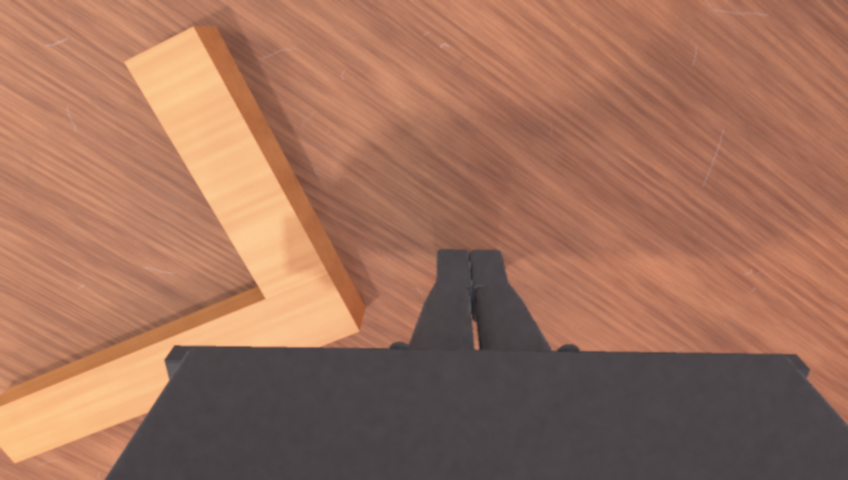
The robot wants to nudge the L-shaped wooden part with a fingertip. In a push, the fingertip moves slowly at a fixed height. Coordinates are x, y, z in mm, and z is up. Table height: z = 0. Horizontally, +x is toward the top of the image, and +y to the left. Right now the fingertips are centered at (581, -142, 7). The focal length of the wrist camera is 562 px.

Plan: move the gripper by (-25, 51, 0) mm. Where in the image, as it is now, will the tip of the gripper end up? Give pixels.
(306, 336)

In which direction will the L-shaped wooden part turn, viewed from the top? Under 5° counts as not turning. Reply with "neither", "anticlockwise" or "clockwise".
clockwise
